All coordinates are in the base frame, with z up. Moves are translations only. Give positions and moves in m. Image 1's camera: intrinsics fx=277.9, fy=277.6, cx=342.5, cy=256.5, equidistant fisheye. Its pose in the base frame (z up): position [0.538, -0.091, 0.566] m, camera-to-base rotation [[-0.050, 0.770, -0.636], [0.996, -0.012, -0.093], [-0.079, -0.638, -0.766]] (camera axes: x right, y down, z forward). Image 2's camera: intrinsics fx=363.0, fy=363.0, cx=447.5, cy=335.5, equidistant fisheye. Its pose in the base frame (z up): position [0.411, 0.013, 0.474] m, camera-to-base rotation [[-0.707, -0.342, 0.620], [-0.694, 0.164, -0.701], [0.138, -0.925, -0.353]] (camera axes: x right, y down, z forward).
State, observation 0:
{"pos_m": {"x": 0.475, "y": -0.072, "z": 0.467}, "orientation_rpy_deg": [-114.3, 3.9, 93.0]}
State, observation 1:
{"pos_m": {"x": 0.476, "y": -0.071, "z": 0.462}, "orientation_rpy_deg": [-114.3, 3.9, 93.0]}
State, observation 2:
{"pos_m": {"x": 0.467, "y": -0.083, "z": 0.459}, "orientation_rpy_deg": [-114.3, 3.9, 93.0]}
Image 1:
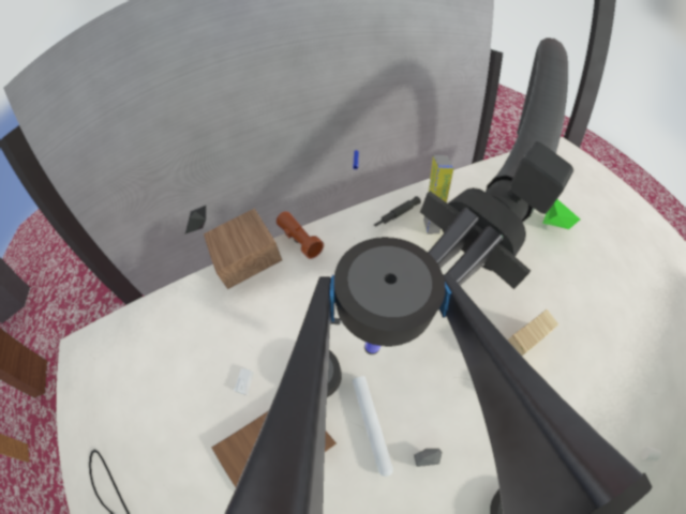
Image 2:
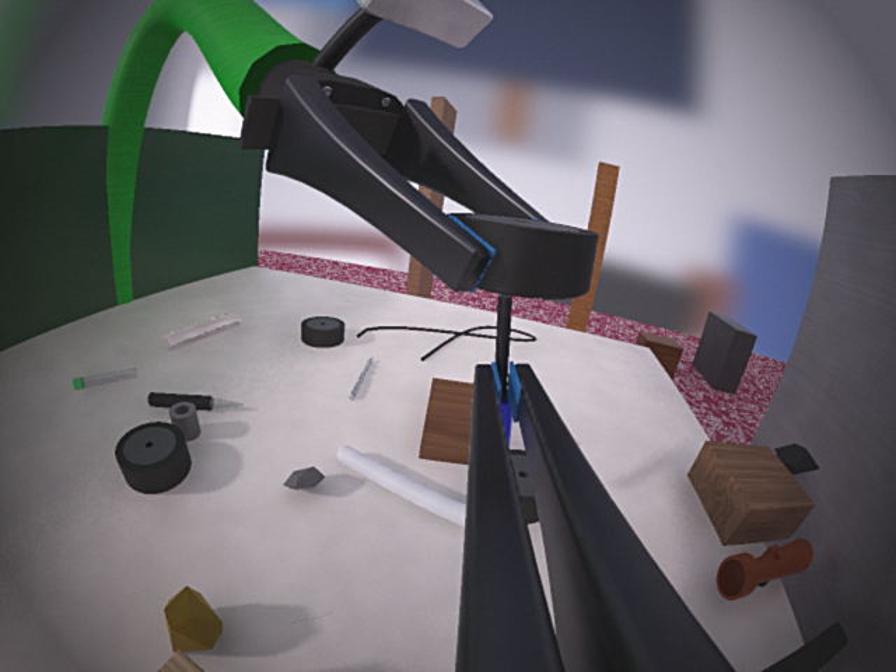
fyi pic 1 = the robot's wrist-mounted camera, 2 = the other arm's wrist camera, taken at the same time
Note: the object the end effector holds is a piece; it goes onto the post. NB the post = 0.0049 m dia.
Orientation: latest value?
[-114.3, 3.9, 93.0]
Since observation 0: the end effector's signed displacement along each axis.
{"x": -0.008, "y": -0.011, "z": -0.008}
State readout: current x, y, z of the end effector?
{"x": 0.467, "y": -0.083, "z": 0.459}
